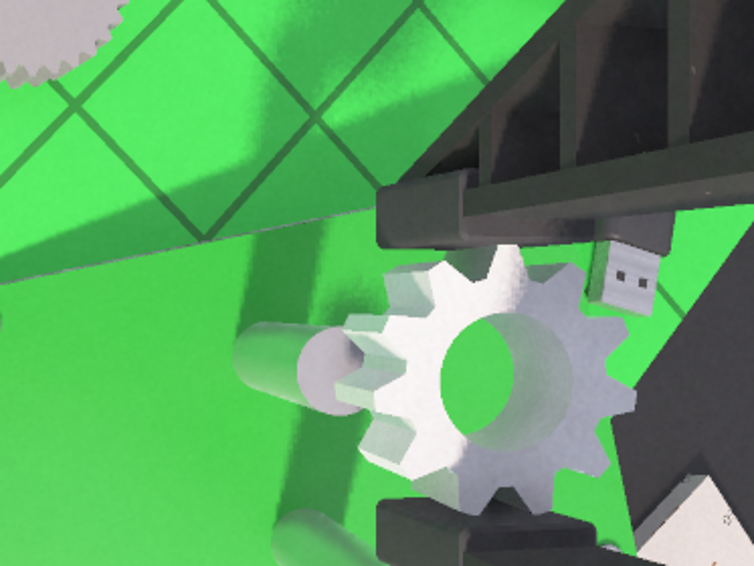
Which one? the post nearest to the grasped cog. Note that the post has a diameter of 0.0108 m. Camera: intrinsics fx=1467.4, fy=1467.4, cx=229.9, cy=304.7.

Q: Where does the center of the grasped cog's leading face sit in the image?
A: [453, 373]
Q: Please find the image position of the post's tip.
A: [340, 371]
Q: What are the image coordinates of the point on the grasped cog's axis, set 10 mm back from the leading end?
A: [482, 378]
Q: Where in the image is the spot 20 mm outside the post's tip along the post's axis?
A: [381, 379]
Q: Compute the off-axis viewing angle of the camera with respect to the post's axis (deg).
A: 13°
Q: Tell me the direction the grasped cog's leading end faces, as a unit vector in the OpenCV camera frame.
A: [-0.15, 0.00, 0.99]
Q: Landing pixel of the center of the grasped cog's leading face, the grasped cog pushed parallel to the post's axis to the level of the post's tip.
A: [418, 368]
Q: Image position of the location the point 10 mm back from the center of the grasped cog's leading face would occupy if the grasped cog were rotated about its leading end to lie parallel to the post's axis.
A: [482, 378]
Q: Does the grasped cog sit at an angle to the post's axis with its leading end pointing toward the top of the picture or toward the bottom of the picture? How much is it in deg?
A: 0°
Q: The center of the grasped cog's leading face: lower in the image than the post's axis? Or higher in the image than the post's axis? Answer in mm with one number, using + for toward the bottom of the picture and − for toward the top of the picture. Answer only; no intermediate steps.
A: -0.3
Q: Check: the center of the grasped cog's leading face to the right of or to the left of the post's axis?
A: right
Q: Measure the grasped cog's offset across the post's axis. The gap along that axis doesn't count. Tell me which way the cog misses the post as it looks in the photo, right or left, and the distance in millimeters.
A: Right, 9.7 millimeters
